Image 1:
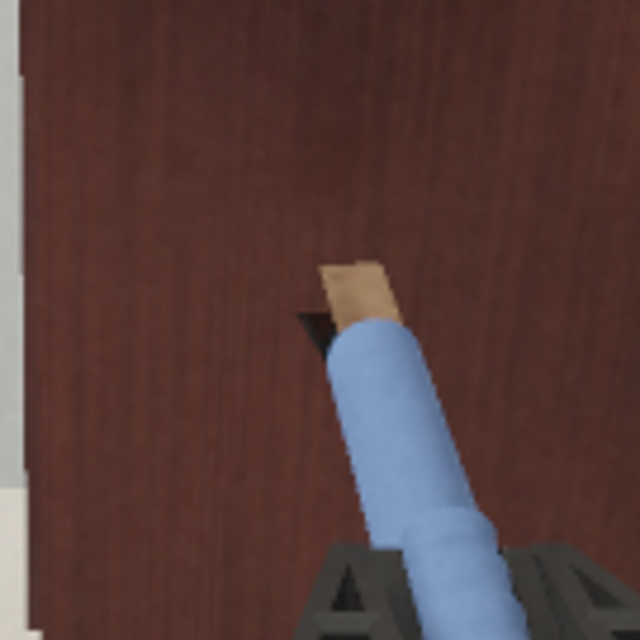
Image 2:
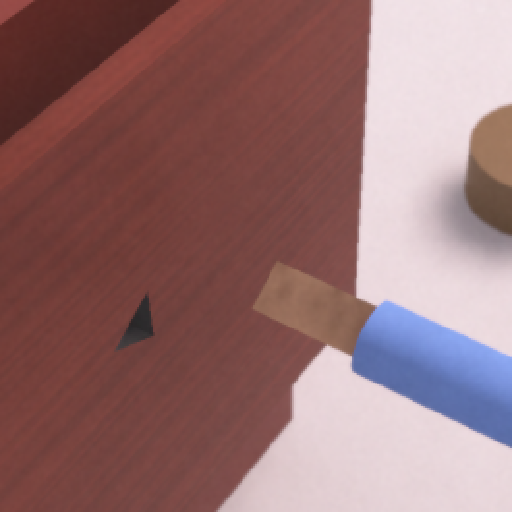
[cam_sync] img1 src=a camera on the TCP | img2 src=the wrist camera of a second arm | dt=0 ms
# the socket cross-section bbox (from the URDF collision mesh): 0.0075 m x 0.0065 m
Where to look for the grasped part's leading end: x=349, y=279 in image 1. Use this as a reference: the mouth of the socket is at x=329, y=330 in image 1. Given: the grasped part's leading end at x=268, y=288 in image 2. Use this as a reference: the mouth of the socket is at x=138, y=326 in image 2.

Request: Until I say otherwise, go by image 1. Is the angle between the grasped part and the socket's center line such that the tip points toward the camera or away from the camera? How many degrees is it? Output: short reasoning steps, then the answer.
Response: If it were straight, the grasped part would be seen about 35° from end-on
It's seen about 34° from end-on
Its tail end leans 35 - 34 = 1° toward the camera, so its tip points away from the camera
Final answer: Away, 1 degree

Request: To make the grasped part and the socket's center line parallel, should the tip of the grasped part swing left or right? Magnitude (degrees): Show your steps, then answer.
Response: Tip at x=349, y=279
30 mm back along its center line: x=412, y=488
If it were straight, that would be at x=407, y=493
The difference has a component of 5.8 px right
At about 12.71 px/mm, that's 5.8 / 12.71 = 0.5 mm
Its tail end leans asin(0.5 / 30) = 1° that way, so its tip points left
Final answer: Right, 1 degree

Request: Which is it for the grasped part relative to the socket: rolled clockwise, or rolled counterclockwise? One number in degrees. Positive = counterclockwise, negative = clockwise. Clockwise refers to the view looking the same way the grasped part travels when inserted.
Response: 1

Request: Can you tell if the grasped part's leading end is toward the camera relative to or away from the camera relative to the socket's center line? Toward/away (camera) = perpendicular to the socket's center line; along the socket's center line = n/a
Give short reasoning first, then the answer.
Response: Image 1: tip at x=349, y=279, socket at x=329, y=330
Image 2: tip at x=268, y=288, socket at x=138, y=326
Let g be the gap along the axis, d the offset away from image 1's camera, and s the offset to the right in image 1
s ≈ 3.3 mm
In image 1 it looks -4.3 mm out along the axis: 0.59 g + 0.81 d - 0.01 s = -4.3
In image 2 it looks 11.0 mm out along the axis: 0.89 g - 0.14 d + 0.44 s = 11.0
Solving: g = 8.9 mm, d = -11.7 mm
Final answer: Toward

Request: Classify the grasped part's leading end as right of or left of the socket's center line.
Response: Right

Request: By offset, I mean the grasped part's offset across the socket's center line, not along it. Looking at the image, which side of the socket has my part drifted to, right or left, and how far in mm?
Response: Right, 3.3 mm
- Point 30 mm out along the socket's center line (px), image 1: x=378, y=535
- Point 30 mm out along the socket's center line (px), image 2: x=374, y=447
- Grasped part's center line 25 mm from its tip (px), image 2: x=467, y=381
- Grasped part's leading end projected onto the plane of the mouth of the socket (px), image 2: x=204, y=258
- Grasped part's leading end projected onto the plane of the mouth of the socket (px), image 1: x=335, y=230

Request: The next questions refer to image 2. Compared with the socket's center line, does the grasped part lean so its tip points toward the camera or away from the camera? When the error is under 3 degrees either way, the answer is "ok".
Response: ok

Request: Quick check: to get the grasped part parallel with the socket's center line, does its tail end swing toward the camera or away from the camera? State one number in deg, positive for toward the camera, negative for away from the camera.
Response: 1
